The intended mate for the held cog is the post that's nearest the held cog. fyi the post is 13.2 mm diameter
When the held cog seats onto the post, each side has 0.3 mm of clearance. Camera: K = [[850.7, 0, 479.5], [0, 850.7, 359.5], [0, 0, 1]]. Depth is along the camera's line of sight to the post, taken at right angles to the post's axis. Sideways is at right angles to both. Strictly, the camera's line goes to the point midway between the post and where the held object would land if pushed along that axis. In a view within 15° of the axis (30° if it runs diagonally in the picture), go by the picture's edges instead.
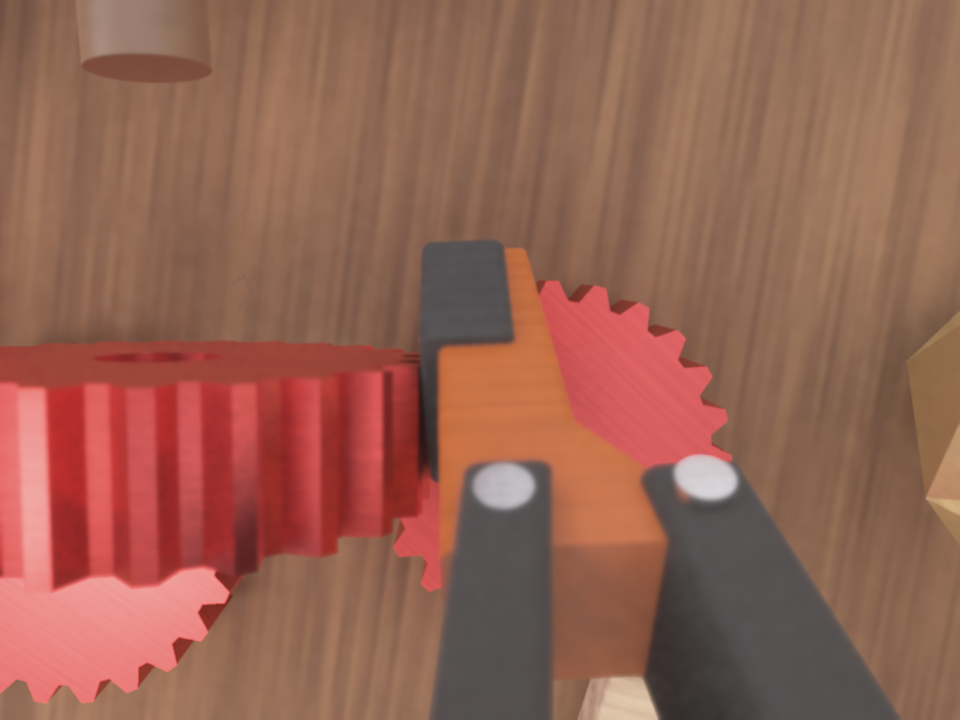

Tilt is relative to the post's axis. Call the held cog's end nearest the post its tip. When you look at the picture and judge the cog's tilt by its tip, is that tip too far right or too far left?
The tip is too far right.

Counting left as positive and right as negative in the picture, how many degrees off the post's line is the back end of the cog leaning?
3.0°

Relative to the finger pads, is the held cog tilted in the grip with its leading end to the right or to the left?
Right
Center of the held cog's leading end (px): [159, 357]
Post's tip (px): [148, 69]
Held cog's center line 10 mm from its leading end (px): [161, 445]
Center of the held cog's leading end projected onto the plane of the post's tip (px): [136, 69]
